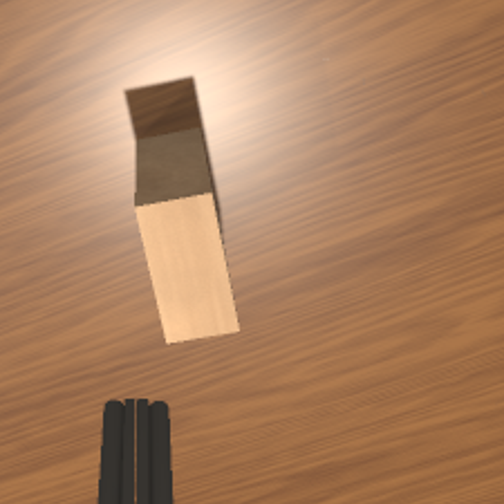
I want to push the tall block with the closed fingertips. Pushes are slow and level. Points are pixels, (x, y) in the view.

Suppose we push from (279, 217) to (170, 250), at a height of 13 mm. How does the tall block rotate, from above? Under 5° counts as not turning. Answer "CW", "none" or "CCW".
CW
